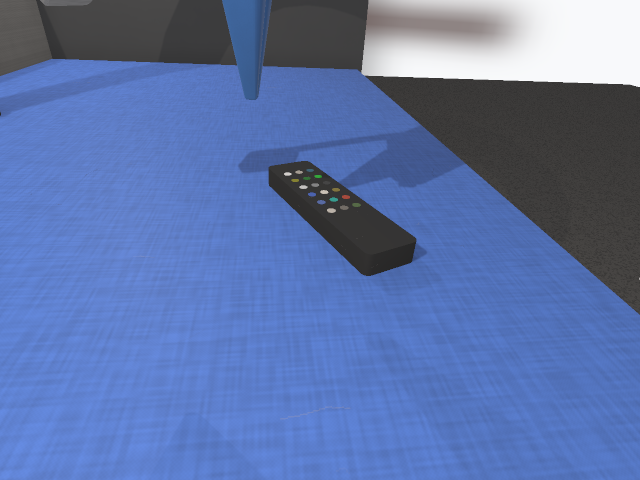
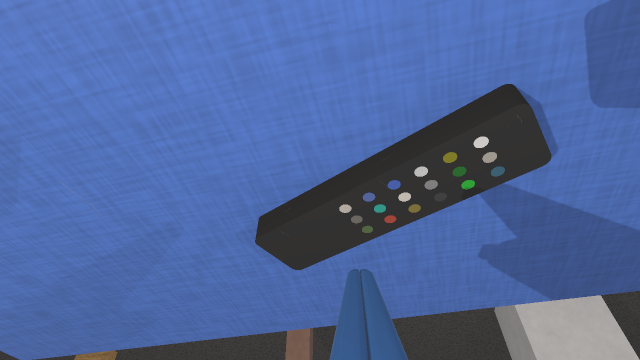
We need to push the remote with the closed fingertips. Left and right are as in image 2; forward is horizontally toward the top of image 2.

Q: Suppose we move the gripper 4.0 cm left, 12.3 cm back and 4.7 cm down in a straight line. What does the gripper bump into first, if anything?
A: Nothing
